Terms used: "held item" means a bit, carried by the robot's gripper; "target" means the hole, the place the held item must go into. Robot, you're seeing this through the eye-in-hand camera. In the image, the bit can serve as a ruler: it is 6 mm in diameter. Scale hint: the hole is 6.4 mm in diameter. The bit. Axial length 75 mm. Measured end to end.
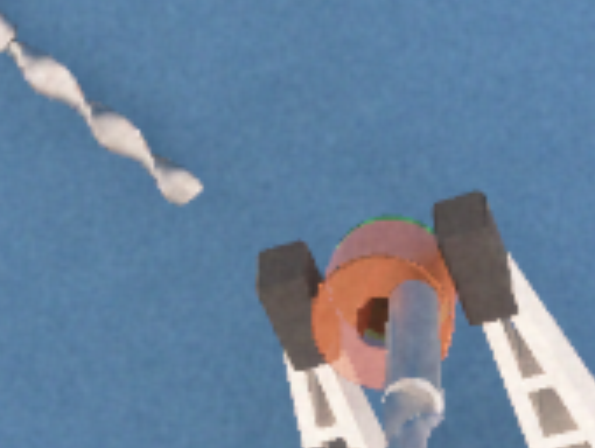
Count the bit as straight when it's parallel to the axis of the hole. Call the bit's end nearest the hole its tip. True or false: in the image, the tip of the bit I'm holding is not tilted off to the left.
False
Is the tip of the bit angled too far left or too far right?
Too far left
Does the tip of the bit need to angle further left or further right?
Further right
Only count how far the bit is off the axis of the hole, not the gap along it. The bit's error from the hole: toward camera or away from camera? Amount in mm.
Toward camera, 4 mm.
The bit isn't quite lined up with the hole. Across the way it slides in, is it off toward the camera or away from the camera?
toward
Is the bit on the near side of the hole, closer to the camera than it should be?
Yes
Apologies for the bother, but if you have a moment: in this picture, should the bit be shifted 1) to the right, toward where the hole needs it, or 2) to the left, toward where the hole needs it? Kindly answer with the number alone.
2
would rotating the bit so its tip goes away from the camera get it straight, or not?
yes
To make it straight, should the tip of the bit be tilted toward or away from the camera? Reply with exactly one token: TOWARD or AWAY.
AWAY
